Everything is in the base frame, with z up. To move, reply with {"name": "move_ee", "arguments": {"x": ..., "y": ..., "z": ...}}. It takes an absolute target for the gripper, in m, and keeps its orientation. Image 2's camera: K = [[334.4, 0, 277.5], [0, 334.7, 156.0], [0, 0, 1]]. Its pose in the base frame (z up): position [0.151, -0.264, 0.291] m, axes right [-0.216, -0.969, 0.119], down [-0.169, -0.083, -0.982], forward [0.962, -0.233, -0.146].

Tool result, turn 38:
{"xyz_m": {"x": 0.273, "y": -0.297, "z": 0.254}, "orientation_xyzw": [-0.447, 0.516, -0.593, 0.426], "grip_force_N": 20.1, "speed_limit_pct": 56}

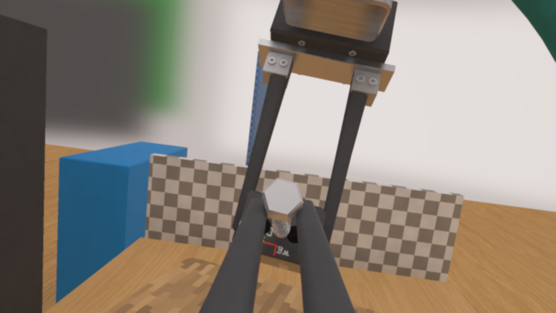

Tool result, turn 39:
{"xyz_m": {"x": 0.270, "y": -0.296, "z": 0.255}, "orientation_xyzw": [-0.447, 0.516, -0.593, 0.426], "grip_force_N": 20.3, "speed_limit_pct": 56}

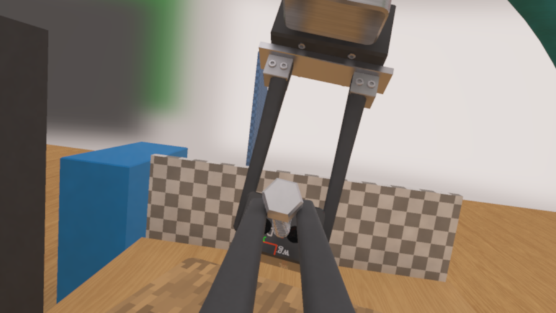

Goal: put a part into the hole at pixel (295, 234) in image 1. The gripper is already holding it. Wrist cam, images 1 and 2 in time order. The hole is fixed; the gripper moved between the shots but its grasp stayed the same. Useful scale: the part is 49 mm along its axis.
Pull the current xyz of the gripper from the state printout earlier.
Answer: {"x": 0.270, "y": -0.296, "z": 0.255}
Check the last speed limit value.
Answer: 56%
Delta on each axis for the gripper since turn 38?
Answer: {"x": -0.003, "y": 0.001, "z": 0.001}
